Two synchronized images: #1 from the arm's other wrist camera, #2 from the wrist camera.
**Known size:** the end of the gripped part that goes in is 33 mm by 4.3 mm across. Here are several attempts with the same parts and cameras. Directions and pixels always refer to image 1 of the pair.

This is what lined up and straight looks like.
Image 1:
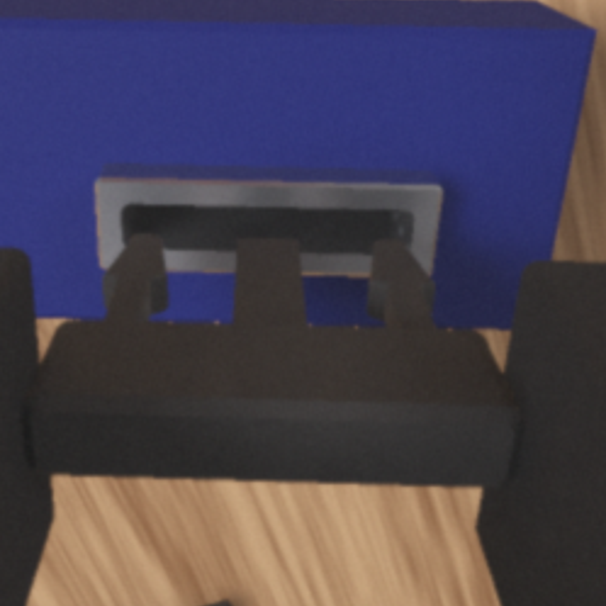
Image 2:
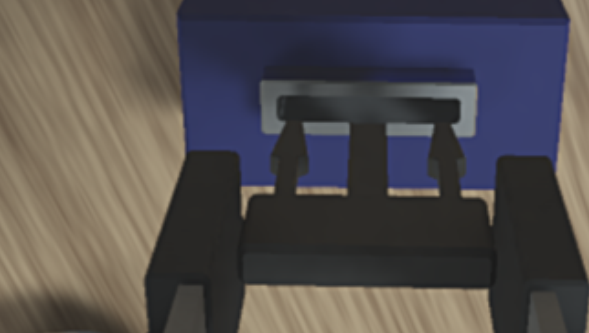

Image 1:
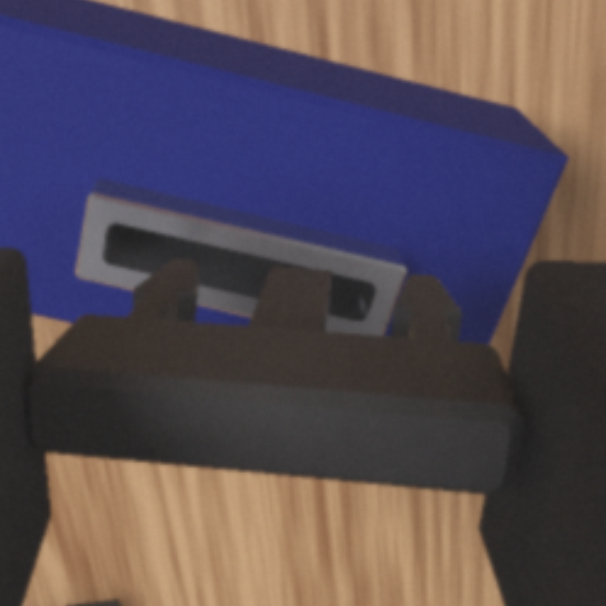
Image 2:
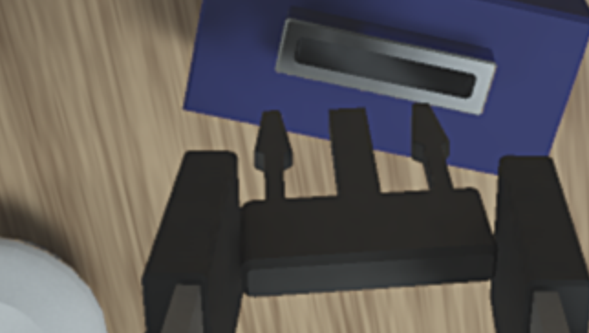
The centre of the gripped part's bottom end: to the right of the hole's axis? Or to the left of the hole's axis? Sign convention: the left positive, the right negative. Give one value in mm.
-7.1

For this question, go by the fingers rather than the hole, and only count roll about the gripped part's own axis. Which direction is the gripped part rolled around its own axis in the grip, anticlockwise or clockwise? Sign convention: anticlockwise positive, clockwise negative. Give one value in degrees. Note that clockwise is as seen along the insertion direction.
0

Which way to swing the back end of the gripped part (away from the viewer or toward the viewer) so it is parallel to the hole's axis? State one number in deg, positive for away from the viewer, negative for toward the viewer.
7
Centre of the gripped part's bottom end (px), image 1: (300, 285)

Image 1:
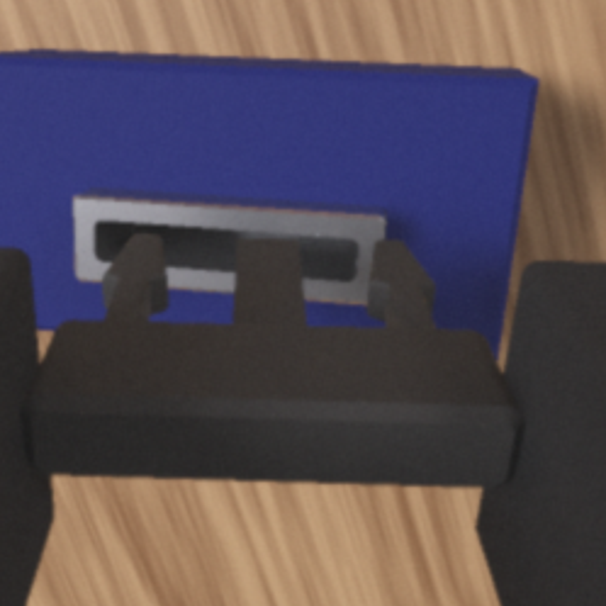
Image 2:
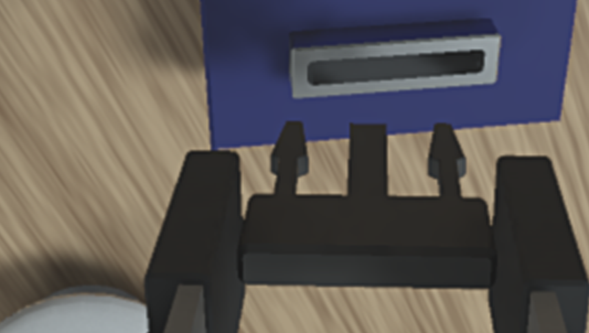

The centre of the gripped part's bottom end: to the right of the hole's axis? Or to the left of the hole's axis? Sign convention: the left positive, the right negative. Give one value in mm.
-8.0

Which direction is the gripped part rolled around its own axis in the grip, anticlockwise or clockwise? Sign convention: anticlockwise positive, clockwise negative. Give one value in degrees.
0

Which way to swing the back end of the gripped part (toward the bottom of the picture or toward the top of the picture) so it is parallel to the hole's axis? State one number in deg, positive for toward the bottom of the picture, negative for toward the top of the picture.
-8
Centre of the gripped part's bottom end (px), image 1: (267, 255)

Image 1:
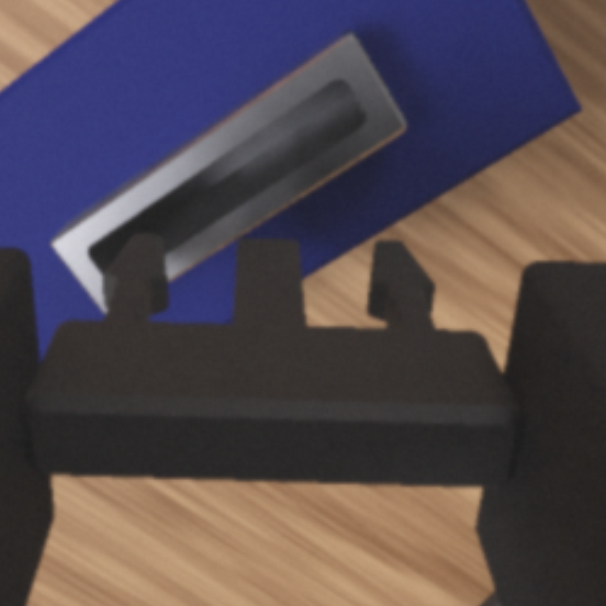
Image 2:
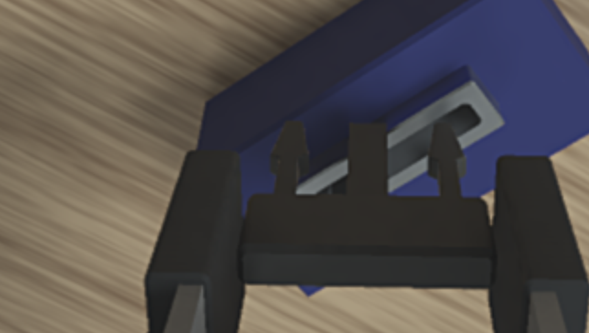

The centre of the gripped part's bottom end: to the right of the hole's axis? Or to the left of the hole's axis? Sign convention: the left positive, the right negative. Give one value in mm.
-6.7

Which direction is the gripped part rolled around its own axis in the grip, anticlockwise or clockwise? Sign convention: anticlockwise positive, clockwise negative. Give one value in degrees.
0

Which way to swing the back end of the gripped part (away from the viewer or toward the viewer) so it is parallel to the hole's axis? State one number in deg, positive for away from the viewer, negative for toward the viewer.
-3
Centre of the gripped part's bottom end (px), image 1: (267, 255)

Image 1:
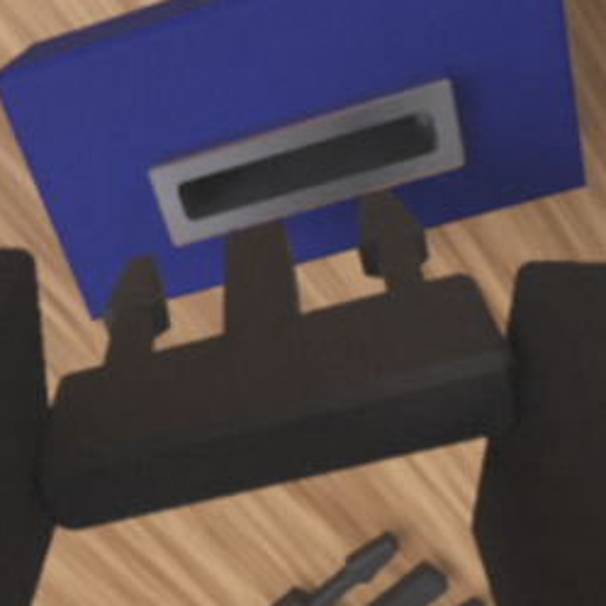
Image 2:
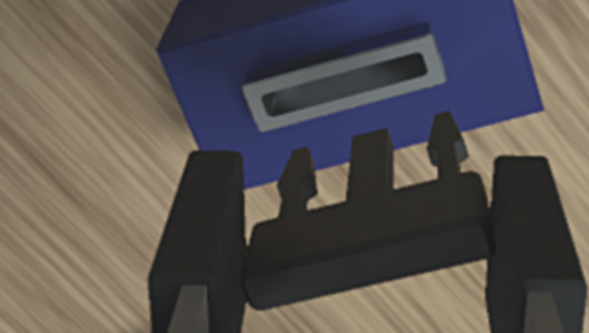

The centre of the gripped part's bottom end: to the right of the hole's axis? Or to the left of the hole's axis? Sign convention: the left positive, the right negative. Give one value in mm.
6.1

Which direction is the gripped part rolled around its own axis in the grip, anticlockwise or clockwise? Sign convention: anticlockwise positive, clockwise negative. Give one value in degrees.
17

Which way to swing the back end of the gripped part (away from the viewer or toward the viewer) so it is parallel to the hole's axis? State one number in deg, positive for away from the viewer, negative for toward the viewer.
-3
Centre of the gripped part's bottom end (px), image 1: (258, 241)
